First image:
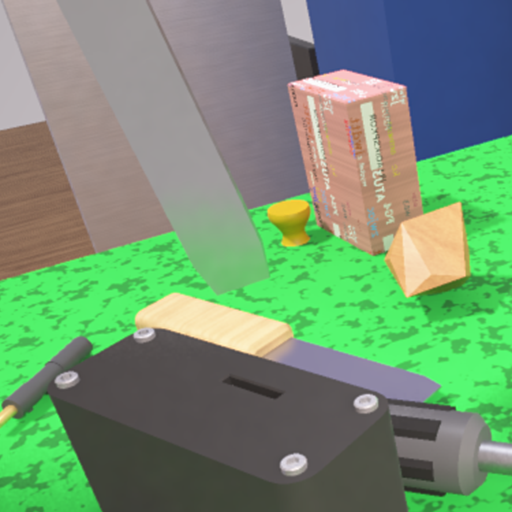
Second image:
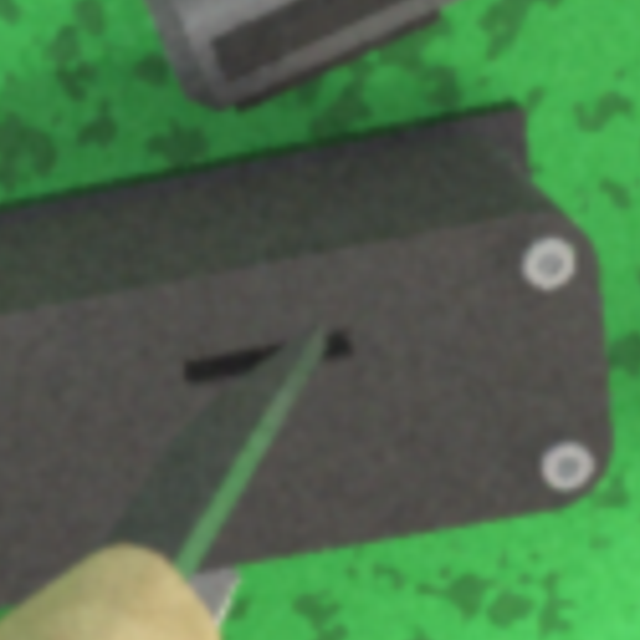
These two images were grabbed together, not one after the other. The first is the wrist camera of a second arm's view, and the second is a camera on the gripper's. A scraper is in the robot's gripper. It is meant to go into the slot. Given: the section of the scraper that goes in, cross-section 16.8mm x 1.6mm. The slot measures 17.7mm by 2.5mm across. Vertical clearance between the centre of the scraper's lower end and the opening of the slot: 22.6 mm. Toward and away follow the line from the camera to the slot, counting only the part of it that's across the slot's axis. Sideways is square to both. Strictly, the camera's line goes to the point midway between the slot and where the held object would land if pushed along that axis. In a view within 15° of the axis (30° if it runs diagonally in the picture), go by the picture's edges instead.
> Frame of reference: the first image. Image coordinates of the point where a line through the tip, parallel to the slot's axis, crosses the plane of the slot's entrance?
(267,371)

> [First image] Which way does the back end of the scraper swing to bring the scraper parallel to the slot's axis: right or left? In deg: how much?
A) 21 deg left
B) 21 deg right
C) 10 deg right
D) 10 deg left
C

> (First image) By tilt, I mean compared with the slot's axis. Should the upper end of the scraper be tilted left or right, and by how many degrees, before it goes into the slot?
Right, 10 degrees

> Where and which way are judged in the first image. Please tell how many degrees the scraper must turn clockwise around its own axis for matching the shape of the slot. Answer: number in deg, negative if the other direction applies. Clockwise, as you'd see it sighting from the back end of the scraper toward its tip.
30

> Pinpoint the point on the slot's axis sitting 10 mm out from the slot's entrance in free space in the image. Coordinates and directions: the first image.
(240,349)

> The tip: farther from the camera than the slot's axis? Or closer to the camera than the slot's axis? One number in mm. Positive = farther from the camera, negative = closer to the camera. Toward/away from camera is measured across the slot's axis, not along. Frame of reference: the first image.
4.8

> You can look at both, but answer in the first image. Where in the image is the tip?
(243,286)

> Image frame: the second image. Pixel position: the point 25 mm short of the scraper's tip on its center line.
(211,451)

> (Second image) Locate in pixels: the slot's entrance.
(265,359)

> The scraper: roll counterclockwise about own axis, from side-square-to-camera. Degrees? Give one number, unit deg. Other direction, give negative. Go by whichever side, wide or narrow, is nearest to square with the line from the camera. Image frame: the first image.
-25

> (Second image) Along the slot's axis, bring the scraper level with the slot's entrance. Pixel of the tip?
(246,305)

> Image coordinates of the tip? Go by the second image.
(268,363)

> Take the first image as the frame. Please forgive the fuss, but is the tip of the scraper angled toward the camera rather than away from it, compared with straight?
Yes

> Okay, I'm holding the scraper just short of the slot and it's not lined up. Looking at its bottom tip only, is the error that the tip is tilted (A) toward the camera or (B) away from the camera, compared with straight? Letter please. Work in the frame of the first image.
A

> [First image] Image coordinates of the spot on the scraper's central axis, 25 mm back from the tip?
(191,179)

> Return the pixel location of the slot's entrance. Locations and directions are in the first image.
(251,386)
